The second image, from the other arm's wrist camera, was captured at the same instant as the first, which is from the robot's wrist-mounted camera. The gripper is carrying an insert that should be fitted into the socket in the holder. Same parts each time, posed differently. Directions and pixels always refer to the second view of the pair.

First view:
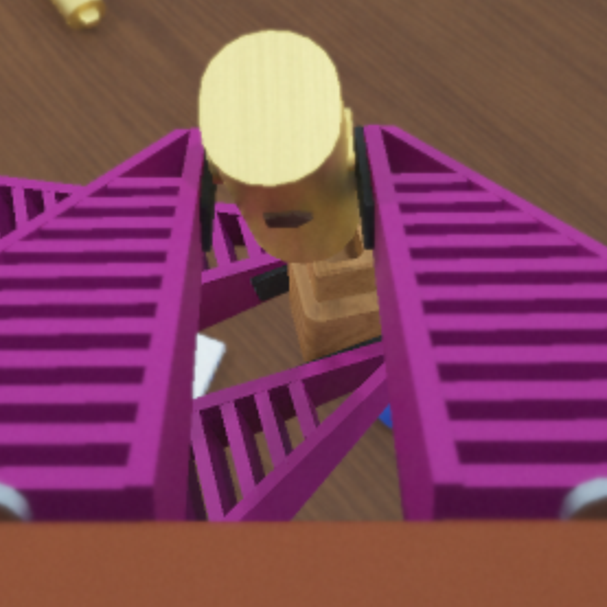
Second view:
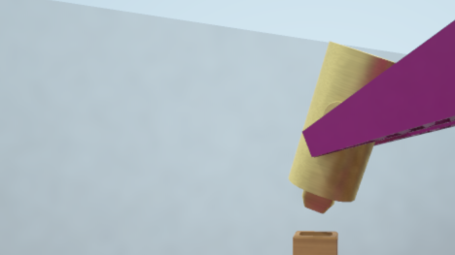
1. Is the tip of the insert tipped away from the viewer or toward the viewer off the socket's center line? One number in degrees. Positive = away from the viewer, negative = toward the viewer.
+11
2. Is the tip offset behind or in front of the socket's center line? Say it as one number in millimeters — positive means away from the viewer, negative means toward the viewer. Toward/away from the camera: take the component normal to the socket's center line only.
-3.6
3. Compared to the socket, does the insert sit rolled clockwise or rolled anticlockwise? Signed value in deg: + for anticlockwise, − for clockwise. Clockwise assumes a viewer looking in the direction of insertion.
-11
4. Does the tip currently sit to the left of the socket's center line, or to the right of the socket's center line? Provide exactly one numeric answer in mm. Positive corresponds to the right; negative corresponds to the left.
-0.3
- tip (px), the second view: [315, 208]
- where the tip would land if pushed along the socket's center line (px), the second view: [314, 236]
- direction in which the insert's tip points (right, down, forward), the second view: [-0.29, 0.89, 0.34]

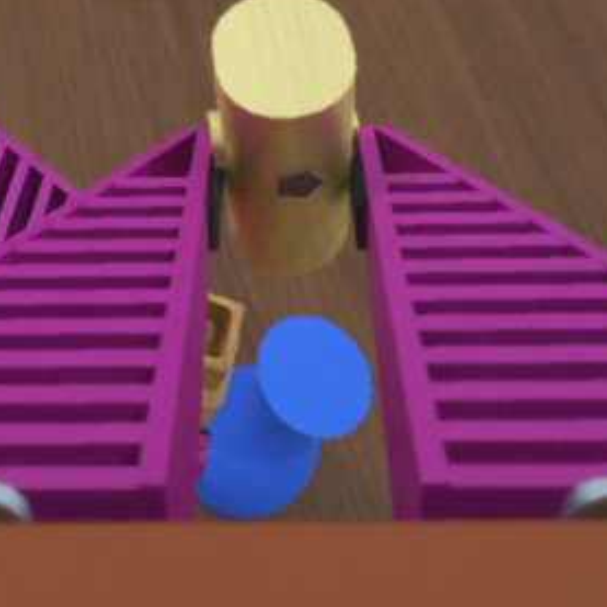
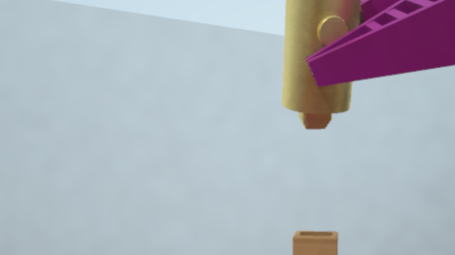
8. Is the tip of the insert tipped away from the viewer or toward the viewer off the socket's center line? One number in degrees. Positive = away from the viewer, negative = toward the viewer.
+18
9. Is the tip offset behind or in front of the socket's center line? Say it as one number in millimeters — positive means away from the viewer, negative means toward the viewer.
+2.6
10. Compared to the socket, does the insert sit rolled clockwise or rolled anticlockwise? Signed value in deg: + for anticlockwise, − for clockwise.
+21
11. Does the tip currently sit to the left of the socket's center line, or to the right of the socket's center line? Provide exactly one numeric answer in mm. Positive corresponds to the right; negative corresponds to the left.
-0.7
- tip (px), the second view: [314, 127]
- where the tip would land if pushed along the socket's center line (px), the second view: [313, 231]
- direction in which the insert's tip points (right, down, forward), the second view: [-0.07, 0.88, 0.48]

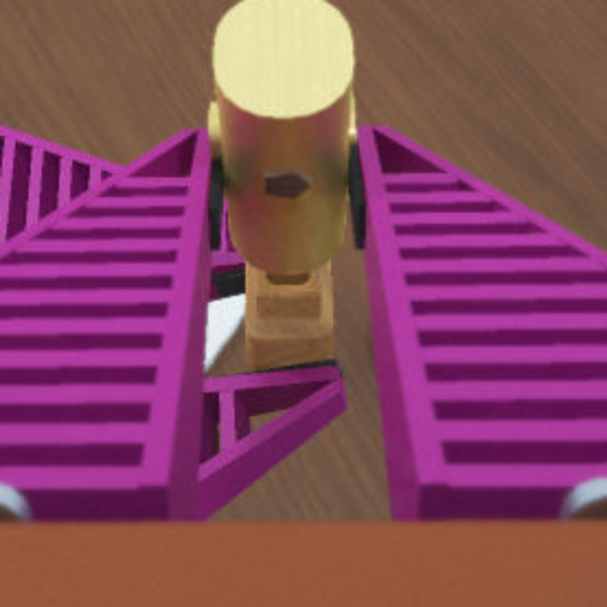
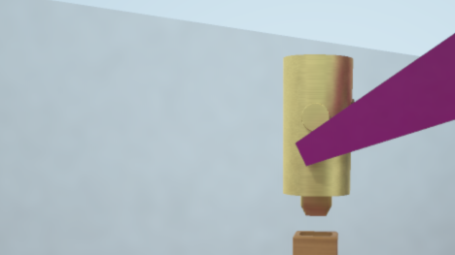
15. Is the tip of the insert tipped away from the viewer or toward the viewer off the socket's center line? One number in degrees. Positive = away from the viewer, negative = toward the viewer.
0
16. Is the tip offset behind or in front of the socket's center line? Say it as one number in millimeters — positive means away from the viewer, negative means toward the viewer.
0.0
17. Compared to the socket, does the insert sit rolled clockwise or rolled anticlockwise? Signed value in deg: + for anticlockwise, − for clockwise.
0
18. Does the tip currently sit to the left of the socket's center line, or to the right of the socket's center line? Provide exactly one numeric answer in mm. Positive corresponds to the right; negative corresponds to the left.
0.0
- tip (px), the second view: [316, 215]
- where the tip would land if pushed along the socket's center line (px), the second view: [316, 233]
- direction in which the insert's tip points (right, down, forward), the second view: [-0.01, 0.98, 0.17]

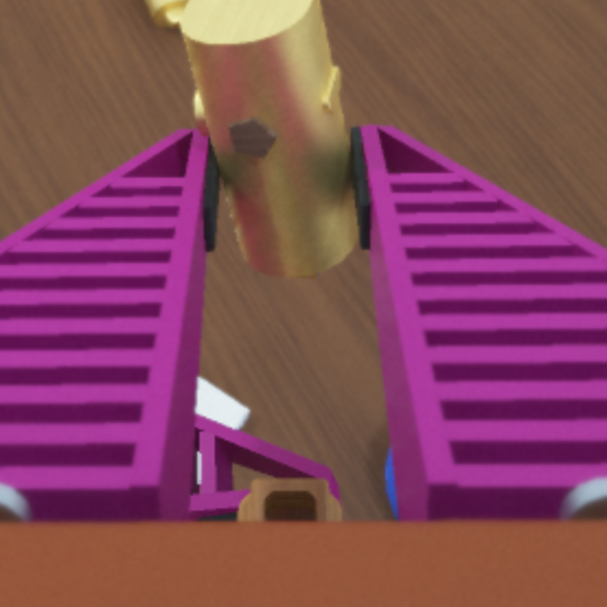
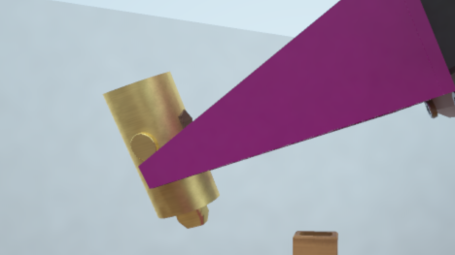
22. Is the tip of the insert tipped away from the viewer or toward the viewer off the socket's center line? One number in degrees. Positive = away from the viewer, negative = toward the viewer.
+8
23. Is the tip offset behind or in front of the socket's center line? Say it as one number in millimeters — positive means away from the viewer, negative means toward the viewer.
+7.4
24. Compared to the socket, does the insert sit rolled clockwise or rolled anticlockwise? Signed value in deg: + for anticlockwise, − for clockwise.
-11
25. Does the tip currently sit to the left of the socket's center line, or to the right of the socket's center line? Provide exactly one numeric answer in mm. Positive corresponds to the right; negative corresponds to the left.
-27.3
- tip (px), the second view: [197, 224]
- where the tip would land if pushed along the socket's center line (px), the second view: [197, 229]
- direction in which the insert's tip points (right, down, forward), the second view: [0.31, 0.90, 0.32]
